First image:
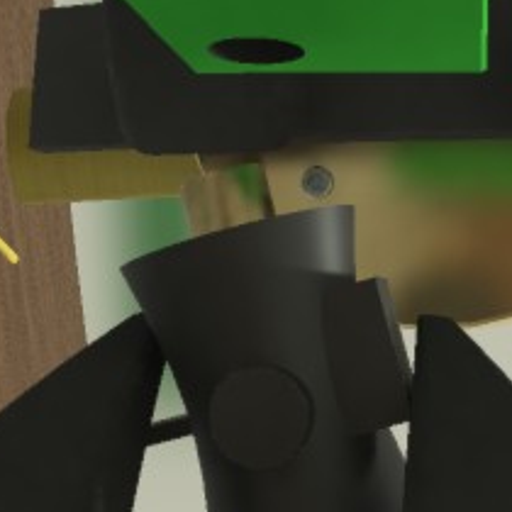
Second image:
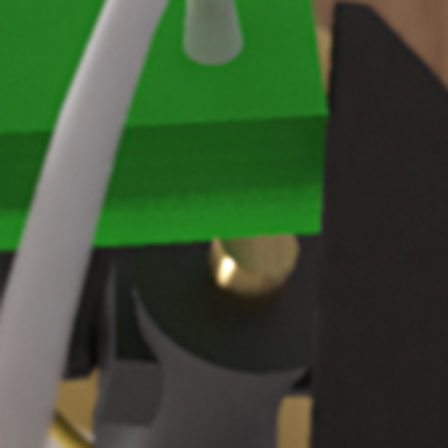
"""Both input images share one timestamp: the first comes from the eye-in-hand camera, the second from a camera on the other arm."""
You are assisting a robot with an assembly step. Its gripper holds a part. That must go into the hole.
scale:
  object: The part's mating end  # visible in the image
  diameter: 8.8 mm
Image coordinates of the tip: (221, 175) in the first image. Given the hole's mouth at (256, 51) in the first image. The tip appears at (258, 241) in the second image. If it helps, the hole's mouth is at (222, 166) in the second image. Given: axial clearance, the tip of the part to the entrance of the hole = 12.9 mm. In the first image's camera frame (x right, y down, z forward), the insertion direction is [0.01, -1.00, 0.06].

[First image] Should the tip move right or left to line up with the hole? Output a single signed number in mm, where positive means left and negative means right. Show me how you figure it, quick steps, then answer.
Tip at (221, 175), hole at (256, 51)
Gap along the axis ≈ 12.9 mm
Pushed straight in, it lands at (227, 51)
Its miss has a component of 28.3 px left
Scale that way ≈ 9.74 px/mm
Offset = 28.3 / 9.74 = 2.9 mm
=> -2.9
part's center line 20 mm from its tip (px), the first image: (272, 369)
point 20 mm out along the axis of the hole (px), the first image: (247, 247)
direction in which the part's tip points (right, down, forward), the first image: [-0.26, -0.96, -0.02]
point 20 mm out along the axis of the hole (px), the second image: (232, 280)
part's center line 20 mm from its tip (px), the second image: (217, 348)
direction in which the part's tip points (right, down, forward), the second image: [0.30, -0.77, -0.57]
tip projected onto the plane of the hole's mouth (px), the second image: (254, 164)
